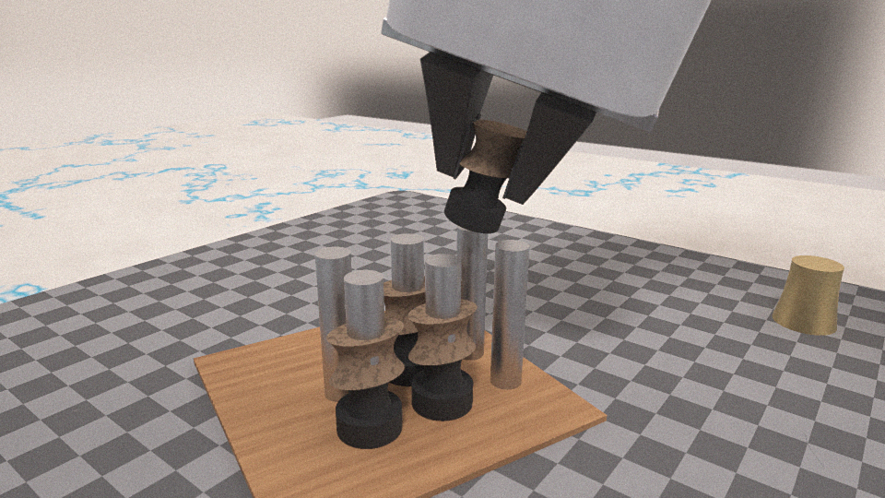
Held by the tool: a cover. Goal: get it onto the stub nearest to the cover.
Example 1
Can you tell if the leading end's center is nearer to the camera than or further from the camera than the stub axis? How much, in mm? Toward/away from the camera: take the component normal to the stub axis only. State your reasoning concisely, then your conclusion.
Leading end at (471, 220), stub at (472, 226)
Gap along the axis ≈ 3.5 mm
Pushed straight on, it lands at (471, 228)
Its miss has a component of 1.9 px nearer to the camera
Scale that way ≈ 0.76 px/mm
Offset = 1.9 / 0.76 = 2.5 mm
=> Nearer, 2.5 mm
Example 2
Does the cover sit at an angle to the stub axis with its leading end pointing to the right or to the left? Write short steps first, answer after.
Leading end at (471, 220)
30 mm back along its center line: (495, 150)
If it were straight, that would be at (473, 145)
The difference has a component of 22.7 px to the right
At about 2.62 px/mm, that's 22.7 / 2.62 = 8.7 mm
Its rear end leans asin(8.7 / 30) = 17° that way, so its leading end points to the left
=> Left
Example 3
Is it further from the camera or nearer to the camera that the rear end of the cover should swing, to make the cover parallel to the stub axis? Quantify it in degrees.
Further, 4 deg
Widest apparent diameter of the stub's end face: 31 px
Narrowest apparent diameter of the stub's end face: 10 px
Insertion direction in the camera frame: [-0.01, 0.94, 0.34]
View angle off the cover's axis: 69 deg
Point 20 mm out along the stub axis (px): (473, 178)
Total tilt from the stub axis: 17 deg
